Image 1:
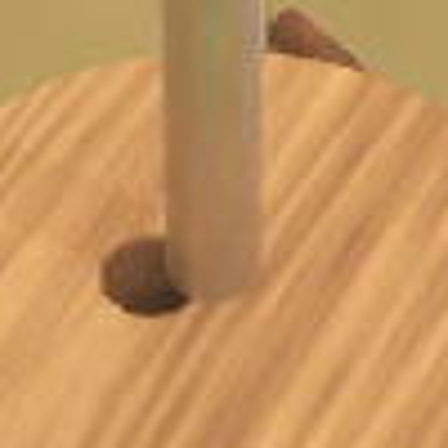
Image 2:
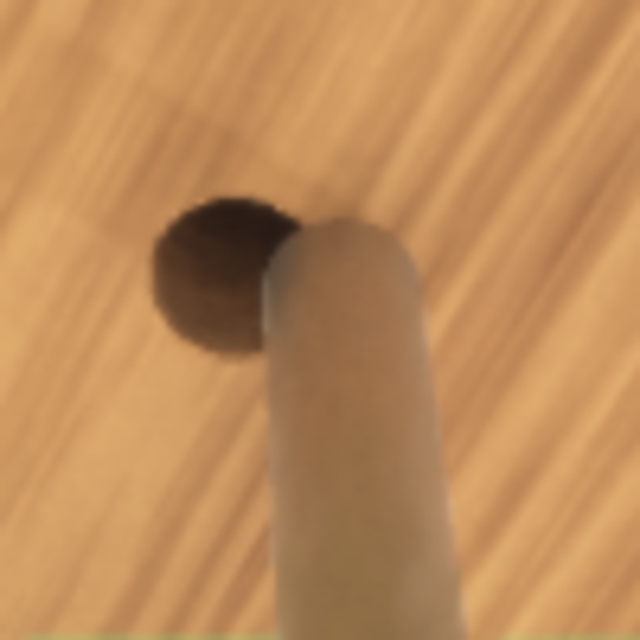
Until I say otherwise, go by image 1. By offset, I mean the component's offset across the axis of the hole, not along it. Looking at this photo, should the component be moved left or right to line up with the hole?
It should be moved left.

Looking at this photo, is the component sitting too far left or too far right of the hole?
It's sitting too far right.
